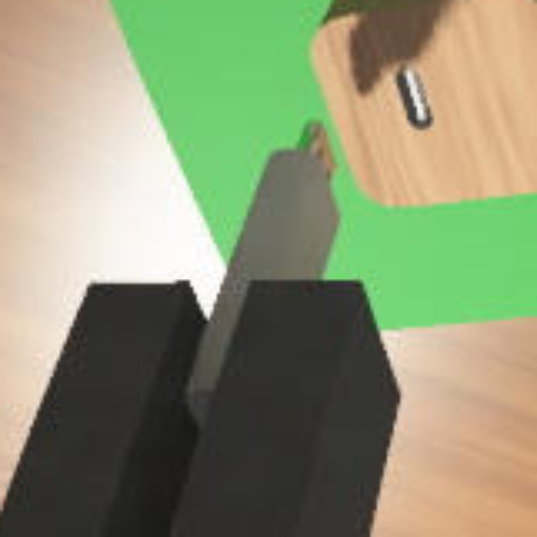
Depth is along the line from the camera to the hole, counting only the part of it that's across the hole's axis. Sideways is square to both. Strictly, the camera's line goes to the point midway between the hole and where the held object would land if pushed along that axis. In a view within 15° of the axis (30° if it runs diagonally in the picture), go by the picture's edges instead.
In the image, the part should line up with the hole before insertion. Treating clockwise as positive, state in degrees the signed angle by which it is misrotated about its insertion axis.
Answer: +6°

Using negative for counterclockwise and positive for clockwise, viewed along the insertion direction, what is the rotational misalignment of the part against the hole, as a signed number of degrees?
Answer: +6°

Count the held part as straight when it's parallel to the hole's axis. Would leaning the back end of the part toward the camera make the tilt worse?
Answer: No

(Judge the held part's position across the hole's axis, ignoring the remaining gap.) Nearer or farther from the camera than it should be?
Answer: farther

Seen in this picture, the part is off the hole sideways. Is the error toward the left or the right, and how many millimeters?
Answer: Toward the left, 8 mm
